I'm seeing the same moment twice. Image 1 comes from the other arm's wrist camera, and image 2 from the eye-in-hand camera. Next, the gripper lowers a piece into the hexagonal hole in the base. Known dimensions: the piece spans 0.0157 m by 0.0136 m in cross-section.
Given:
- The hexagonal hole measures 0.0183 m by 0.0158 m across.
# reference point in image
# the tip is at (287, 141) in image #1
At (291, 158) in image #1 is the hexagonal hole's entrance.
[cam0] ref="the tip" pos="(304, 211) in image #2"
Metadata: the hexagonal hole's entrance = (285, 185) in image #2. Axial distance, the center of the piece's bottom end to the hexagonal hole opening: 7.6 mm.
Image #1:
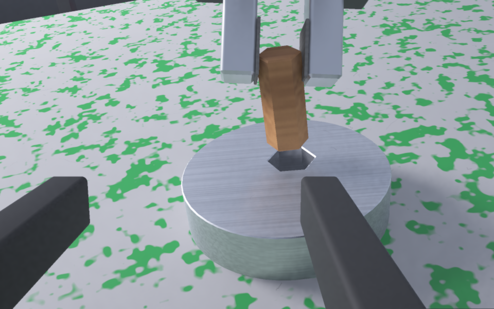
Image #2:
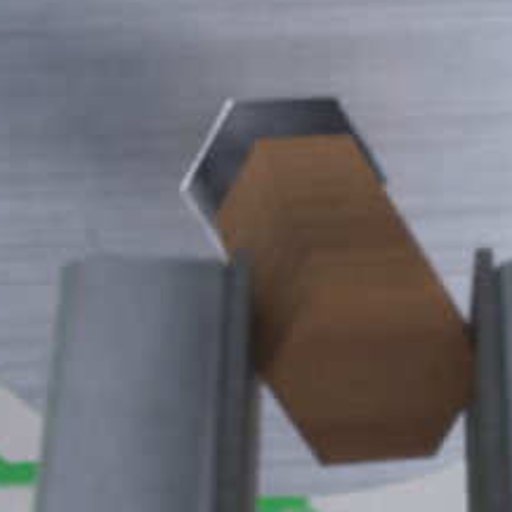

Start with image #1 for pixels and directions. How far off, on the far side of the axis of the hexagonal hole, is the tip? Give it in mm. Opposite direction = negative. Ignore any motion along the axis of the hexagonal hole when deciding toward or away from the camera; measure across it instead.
0.0
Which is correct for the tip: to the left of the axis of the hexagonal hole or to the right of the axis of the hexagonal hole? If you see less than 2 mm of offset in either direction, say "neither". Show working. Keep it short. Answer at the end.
Tip at (287, 141), hexagonal hole at (291, 158)
Gap along the axis ≈ 7.6 mm
Pushed straight in, it lands at (288, 158)
Its miss has a component of 2.3 px left
Scale that way ≈ 2.6 px/mm
Offset = 2.3 / 2.6 = 0.9 mm
So: neither
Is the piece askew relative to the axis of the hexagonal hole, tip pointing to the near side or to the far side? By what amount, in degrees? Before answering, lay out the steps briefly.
Tip at (287, 141)
30 mm back along its center line: (279, 67)
If it were straight, that would be at (282, 67)
The difference has a component of 0.1 px to the far side
At about 1.12 px/mm, that's 0.1 / 1.12 = 0.1 mm
Its rear end leans asin(0.1 / 30) = 0° that way
So: 0°
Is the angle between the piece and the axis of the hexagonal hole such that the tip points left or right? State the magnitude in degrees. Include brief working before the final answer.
Tip at (287, 141)
30 mm back along its center line: (279, 67)
If it were straight, that would be at (282, 67)
The difference has a component of 3.0 px left
At about 2.88 px/mm, that's 3.0 / 2.88 = 1.0 mm
Its rear end leans asin(1.0 / 30) = 2° that way, so its tip points right
So: 2° right
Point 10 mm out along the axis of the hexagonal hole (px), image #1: (289, 136)
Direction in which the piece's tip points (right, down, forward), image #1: [0.13, 0.85, 0.52]
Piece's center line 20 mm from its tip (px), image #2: (342, 293)
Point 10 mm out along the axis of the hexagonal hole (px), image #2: (297, 220)
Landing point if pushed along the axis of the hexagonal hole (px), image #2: (295, 185)
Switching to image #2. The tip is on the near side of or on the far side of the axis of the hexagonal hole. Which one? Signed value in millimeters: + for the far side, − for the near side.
0.3
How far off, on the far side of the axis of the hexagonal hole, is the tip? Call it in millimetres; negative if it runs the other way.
0.3
